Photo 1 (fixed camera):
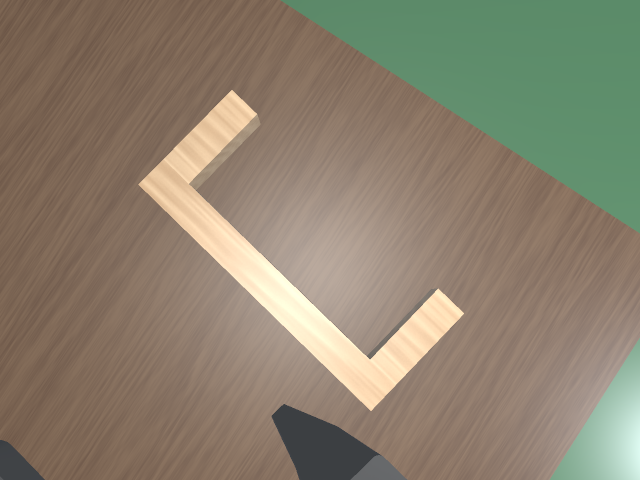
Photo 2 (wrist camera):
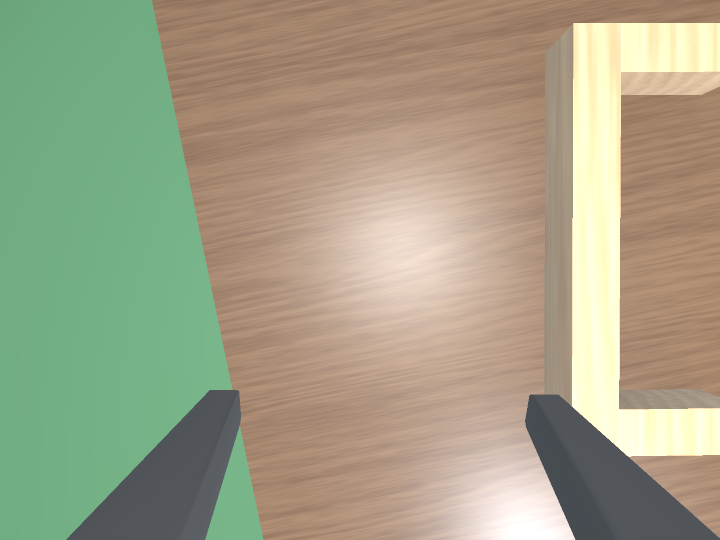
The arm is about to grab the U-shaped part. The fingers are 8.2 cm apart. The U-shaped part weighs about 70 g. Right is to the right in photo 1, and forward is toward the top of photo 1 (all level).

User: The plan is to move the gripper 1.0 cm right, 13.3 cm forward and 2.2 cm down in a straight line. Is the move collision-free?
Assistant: Yes.
